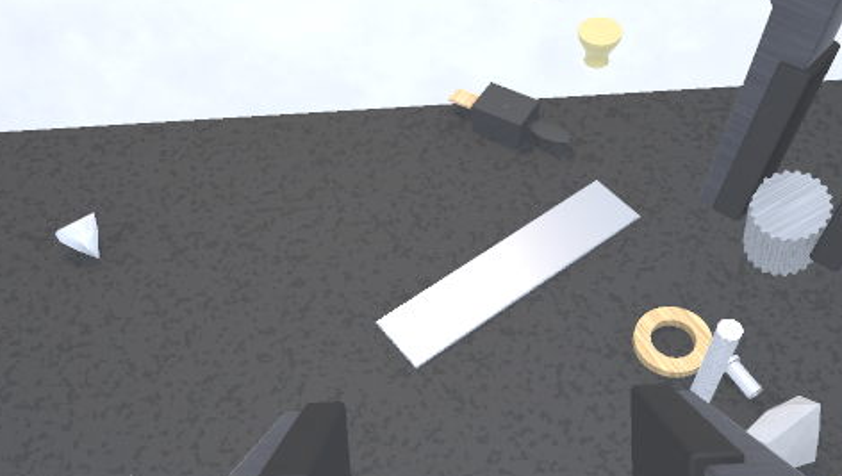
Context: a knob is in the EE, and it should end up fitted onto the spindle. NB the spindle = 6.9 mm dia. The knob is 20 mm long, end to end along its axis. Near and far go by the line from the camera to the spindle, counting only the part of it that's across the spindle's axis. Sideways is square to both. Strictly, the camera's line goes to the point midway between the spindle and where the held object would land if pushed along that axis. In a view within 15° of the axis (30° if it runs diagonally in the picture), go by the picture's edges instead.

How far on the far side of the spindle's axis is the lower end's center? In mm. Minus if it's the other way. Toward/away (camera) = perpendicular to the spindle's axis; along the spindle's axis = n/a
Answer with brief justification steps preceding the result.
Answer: Lower end at (780, 243), spindle at (730, 329)
Gap along the axis ≈ 39.5 mm
Pushed straight on, it lands at (738, 333)
Its miss has a component of 0.6 px to the near side
Scale that way ≈ 2.96 px/mm
Offset = 0.6 / 2.96 = 0.2 mm
=> -0.2

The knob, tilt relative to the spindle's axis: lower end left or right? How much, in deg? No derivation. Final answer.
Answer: 4° right

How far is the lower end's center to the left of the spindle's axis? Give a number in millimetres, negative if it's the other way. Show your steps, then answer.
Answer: Lower end at (780, 243), spindle at (730, 329)
Gap along the axis ≈ 39.5 mm
Pushed straight on, it lands at (738, 333)
Its miss has a component of 9.0 px right
Scale that way ≈ 3.79 px/mm
Offset = 9.0 / 3.79 = 2.4 mm
=> -2.4

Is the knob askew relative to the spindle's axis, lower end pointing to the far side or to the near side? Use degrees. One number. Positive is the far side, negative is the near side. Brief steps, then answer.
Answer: If it were straight, the knob would be seen about 42° from end-on
It's seen about 25° from end-on
Its rear end leans 42 - 25 = 17° to the near side, so its lower end points to the far side
=> 17

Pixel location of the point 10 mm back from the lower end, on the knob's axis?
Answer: (785, 224)

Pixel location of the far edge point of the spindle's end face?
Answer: (734, 320)

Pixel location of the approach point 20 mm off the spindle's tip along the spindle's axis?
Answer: (749, 287)

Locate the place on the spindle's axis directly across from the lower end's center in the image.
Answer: (771, 238)
